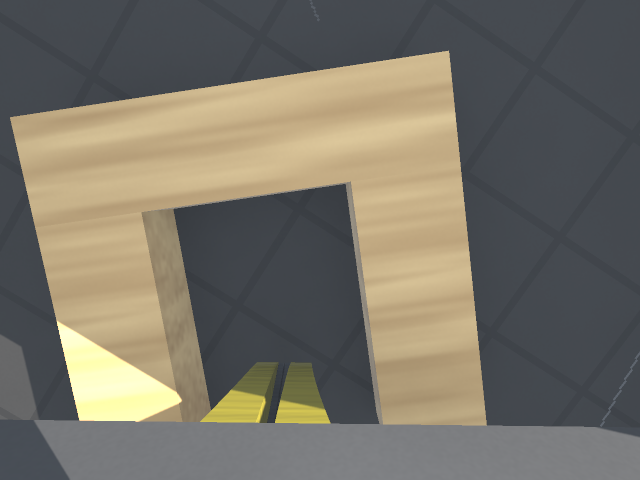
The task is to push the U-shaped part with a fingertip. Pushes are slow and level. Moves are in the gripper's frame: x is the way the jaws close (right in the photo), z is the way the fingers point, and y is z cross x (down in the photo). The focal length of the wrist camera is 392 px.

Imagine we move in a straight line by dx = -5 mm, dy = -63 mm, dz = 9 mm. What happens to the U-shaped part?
It slides along with almost no turn.

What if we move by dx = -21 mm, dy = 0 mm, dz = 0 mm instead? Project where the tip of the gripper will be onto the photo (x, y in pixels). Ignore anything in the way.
[212, 367]

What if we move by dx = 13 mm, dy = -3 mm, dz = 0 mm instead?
[330, 360]
